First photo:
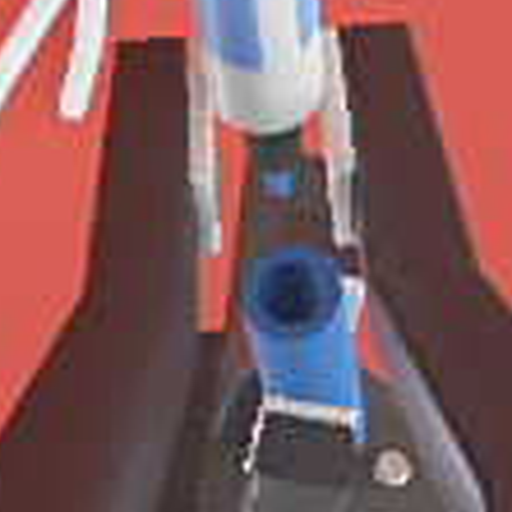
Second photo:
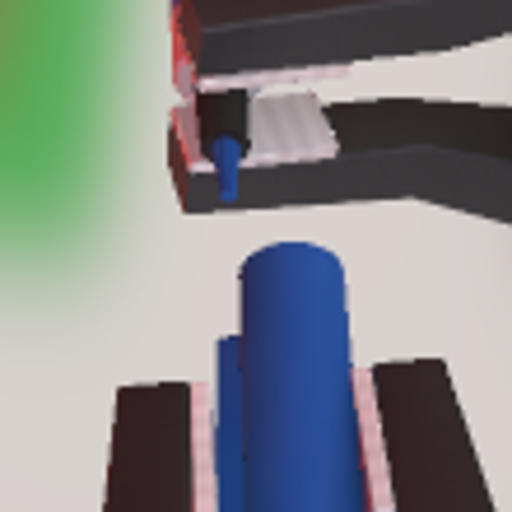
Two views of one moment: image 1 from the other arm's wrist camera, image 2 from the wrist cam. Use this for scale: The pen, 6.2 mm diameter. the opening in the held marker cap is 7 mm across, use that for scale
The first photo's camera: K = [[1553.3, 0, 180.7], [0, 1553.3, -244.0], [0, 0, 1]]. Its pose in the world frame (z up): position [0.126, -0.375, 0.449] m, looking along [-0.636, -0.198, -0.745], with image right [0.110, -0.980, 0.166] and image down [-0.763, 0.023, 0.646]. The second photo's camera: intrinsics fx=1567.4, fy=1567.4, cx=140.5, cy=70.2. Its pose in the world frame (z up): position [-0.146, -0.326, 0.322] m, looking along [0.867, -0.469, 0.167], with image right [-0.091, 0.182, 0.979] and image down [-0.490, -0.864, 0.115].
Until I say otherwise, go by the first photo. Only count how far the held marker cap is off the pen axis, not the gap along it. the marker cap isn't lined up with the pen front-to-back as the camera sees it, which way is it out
forward, toward the camera

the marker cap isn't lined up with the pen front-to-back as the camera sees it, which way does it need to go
back, away from the camera

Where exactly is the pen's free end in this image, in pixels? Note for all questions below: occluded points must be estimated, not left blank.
[279, 188]

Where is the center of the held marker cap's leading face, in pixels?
[291, 291]

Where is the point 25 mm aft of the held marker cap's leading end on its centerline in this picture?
[312, 387]

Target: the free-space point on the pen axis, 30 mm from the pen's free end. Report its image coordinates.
[298, 325]

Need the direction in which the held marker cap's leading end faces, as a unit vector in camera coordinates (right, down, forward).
[-0.15, -0.69, -0.71]

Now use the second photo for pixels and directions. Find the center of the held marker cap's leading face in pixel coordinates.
[291, 273]

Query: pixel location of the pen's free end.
[229, 195]

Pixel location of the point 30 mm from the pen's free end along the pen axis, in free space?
[247, 431]

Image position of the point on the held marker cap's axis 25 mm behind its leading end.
[303, 489]

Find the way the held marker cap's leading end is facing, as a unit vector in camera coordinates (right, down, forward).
[0.02, -0.70, 0.72]

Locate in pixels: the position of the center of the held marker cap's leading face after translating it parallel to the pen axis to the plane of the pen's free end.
[282, 197]

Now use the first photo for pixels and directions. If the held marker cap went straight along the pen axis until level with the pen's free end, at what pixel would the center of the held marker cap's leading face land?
[284, 240]

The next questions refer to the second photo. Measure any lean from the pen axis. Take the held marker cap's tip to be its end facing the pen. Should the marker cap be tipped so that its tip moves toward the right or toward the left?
Its tip should move toward the left.

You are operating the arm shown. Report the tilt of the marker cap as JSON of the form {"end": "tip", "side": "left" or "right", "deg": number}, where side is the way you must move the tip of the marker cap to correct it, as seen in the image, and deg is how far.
{"end": "tip", "side": "left", "deg": 2}

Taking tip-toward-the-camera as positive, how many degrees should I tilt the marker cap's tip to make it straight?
-2 degrees

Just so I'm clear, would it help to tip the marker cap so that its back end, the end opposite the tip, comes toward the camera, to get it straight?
Yes
